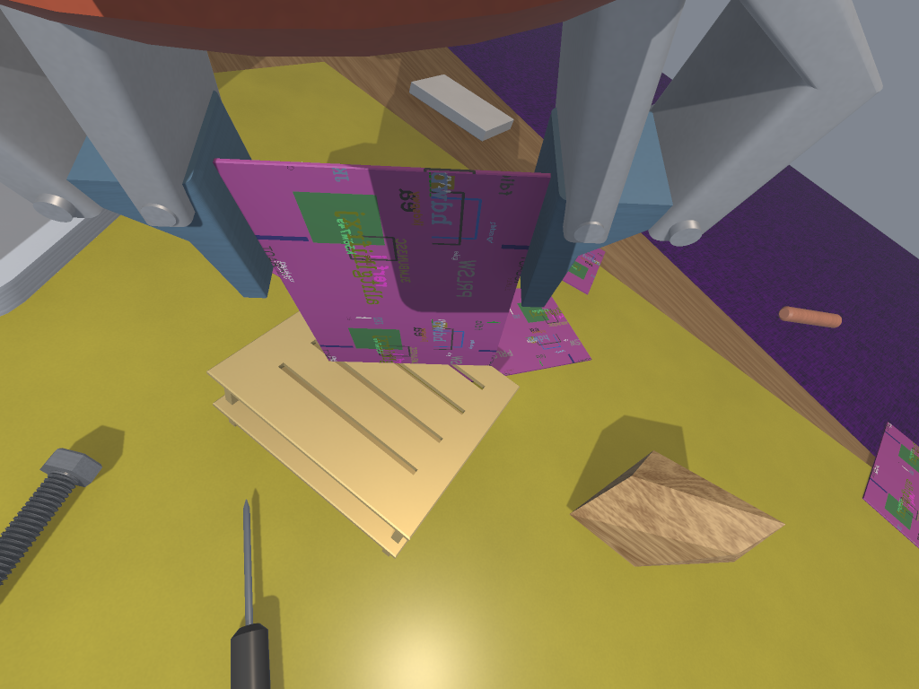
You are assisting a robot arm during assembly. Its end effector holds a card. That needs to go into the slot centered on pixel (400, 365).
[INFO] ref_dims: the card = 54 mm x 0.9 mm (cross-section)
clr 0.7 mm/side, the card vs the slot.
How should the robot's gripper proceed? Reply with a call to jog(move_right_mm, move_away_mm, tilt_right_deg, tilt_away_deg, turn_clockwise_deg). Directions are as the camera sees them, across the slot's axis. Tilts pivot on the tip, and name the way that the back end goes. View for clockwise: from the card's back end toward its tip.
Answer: jog(-2.9, 4.3, 11, 19, 35)
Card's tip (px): (411, 362)
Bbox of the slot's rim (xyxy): [339, 318, 465, 414]
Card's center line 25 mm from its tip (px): (406, 330)
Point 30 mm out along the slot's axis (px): (421, 308)
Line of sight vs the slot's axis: 37°
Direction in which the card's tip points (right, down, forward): [-0.05, 0.40, 0.91]
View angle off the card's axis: 22°
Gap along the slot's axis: 9 mm
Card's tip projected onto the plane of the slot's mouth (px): (405, 377)
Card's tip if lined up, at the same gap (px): (406, 350)
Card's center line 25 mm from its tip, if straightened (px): (430, 313)
